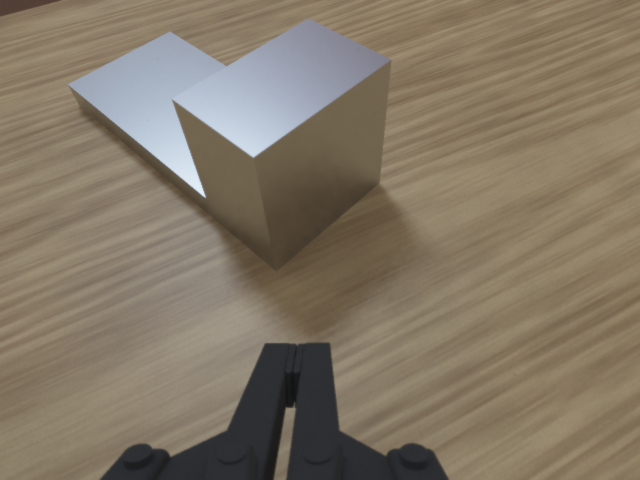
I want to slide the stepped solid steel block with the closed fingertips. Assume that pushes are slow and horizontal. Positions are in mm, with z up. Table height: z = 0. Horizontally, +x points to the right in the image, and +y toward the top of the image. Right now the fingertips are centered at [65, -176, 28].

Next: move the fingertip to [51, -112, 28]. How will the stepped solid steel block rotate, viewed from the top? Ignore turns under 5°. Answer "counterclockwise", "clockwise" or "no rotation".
no rotation

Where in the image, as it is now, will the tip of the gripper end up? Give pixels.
[259, 175]

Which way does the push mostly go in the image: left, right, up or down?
up

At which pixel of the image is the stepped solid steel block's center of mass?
[247, 132]
